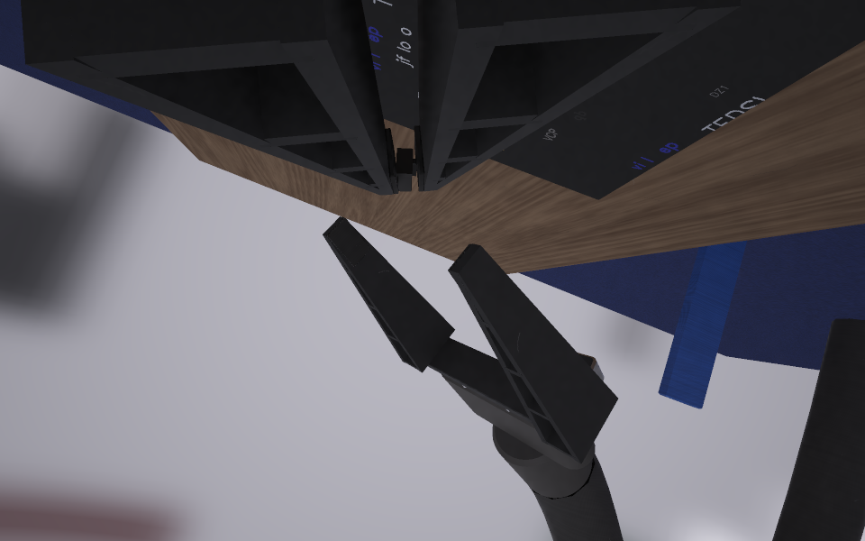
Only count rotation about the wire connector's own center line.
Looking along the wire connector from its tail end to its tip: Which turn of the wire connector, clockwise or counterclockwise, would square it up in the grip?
Counterclockwise
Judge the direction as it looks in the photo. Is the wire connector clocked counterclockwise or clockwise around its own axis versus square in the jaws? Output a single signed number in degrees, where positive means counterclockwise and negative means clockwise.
-7
